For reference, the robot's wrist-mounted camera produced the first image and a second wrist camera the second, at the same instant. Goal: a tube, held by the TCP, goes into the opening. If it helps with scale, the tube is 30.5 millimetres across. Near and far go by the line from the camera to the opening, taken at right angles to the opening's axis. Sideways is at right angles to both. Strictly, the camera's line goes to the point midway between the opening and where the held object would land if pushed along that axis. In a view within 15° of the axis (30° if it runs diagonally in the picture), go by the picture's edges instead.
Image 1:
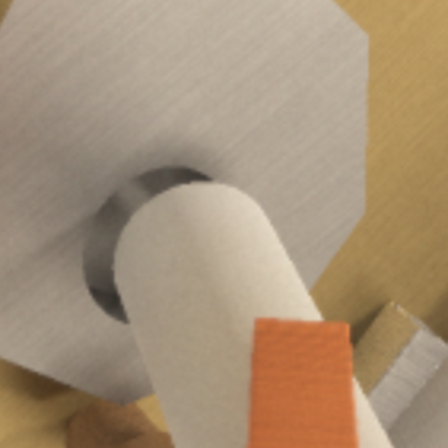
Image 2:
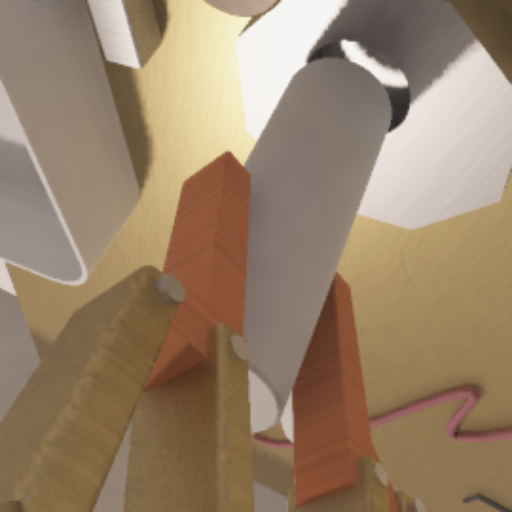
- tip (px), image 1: (194, 261)
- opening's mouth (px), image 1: (161, 250)
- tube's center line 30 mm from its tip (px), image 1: (239, 359)
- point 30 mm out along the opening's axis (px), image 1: (234, 333)
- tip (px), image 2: (336, 110)
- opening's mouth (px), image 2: (356, 91)
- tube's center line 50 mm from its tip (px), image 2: (282, 228)
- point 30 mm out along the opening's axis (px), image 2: (313, 168)
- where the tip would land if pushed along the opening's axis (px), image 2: (344, 96)
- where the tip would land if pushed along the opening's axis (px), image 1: (181, 246)

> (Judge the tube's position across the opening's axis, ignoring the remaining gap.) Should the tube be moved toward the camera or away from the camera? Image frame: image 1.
toward the camera

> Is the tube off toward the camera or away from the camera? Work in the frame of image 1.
away from the camera

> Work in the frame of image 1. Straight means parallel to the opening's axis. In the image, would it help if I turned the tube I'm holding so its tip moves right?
No

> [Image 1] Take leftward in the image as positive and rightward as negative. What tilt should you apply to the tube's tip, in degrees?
11°

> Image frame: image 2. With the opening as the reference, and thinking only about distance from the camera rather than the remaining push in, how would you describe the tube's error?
Further from the camera than the target
